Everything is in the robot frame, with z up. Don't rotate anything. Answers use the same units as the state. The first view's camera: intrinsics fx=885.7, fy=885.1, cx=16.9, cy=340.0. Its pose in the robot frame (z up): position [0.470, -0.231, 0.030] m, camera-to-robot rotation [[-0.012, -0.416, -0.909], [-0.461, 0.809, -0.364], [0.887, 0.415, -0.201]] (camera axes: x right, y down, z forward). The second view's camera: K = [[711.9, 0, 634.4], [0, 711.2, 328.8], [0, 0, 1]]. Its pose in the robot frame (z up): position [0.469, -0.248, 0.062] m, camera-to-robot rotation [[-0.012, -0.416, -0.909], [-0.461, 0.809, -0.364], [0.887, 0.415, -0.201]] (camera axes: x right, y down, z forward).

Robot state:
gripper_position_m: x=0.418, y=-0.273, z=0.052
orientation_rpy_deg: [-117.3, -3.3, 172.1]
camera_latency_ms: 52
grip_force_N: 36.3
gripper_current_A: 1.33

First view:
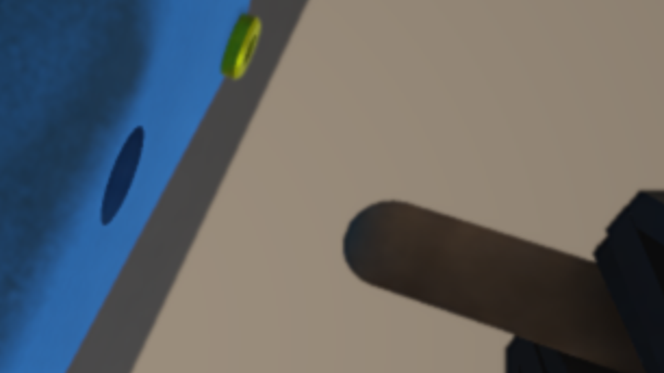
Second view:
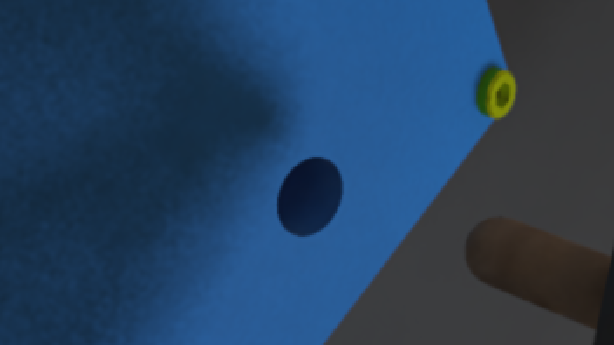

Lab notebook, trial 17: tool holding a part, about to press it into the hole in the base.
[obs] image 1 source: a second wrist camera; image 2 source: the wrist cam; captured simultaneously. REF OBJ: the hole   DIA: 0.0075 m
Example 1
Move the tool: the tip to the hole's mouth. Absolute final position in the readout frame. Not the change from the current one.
x=0.417, y=-0.271, z=0.036
